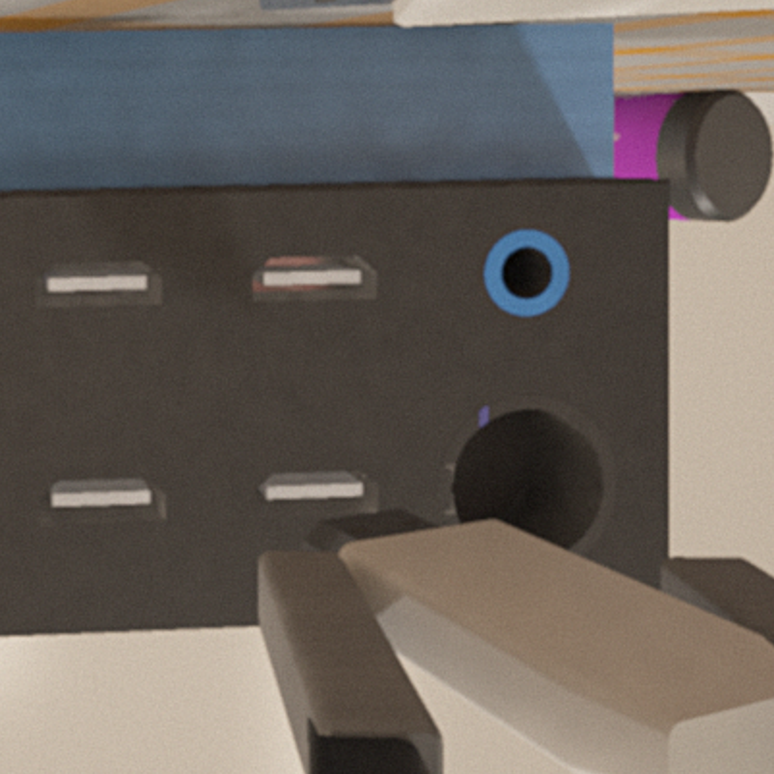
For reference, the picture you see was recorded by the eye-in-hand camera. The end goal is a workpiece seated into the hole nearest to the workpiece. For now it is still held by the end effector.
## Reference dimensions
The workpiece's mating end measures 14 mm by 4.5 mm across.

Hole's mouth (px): (316, 493)
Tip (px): (360, 534)
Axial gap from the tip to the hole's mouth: 14 mm
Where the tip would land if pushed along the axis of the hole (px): (316, 493)
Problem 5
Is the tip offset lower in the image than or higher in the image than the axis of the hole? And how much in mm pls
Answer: 0 mm
